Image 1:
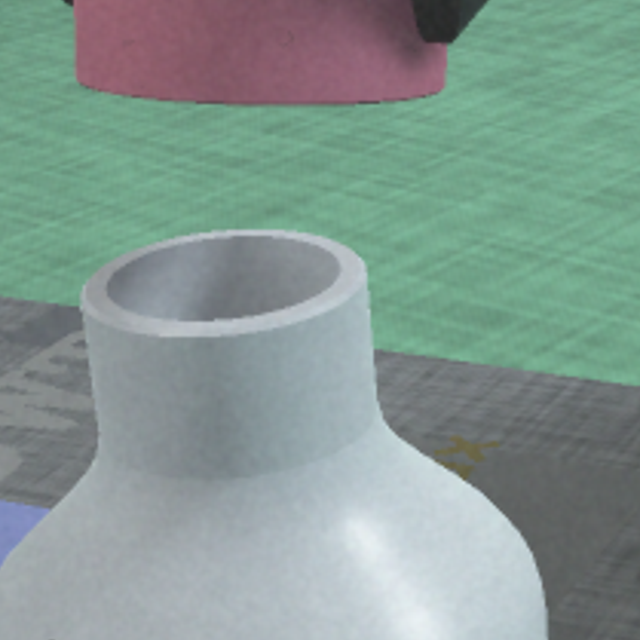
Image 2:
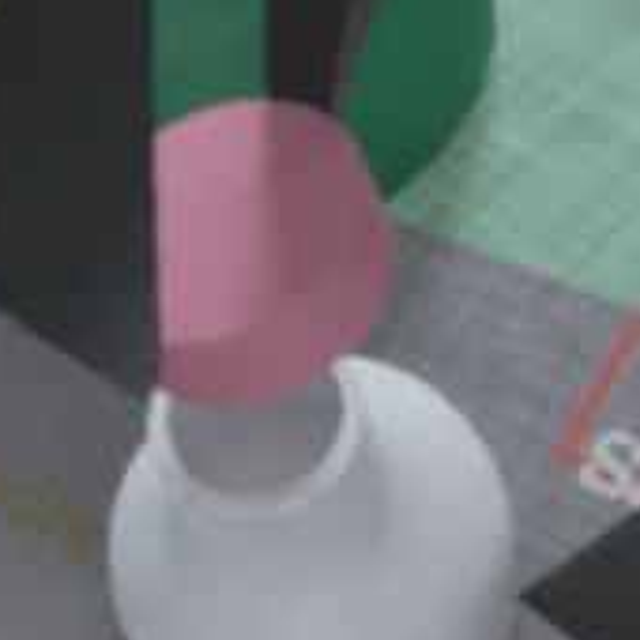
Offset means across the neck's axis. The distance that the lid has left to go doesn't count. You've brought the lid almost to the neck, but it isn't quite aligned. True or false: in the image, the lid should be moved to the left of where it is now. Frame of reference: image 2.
True

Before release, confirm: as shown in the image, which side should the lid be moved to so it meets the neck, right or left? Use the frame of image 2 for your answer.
Left

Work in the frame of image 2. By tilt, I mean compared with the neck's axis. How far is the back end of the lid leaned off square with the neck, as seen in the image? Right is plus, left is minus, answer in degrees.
-7°

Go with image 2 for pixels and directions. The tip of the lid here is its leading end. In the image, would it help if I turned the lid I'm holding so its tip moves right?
No

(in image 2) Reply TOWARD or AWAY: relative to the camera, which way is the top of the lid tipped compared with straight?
AWAY

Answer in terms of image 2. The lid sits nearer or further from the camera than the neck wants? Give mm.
Further, 4.0 mm.

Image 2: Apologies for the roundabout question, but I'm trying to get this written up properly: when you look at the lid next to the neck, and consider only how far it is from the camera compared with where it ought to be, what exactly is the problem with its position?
It's too far from the camera
